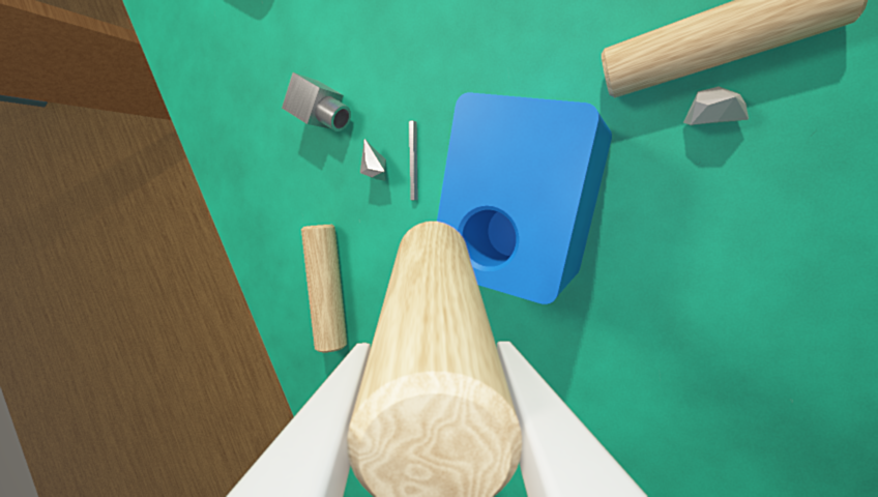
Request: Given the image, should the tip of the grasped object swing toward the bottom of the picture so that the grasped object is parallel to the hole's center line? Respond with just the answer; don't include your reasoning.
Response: Yes

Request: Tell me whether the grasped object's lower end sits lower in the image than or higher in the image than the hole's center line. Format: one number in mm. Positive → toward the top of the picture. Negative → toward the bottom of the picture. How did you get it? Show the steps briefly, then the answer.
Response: Tip at [432, 253], hole at [486, 238]
Gap along the axis ≈ 54.8 mm
Pushed straight in, it lands at [485, 238]
Its miss has a component of 0.6 px toward the top of the picture
Scale that way ≈ 2.05 px/mm
Offset = 0.6 / 2.05 = 0.3 mm
Final answer: 0.3

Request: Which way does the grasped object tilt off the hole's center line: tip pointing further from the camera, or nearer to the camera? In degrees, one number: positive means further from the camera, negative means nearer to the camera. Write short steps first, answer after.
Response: Tip at [432, 253]
50 mm back along its center line: [433, 311]
If it were straight, that would be at [344, 279]
The difference has a component of 62.5 px nearer to the camera
At about 3.15 px/mm, that's 62.5 / 3.15 = 19.8 mm
Its back end leans asin(19.8 / 50) = 23° that way, so its tip points further from the camera
Final answer: 23

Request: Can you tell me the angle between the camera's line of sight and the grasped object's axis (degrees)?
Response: 17°
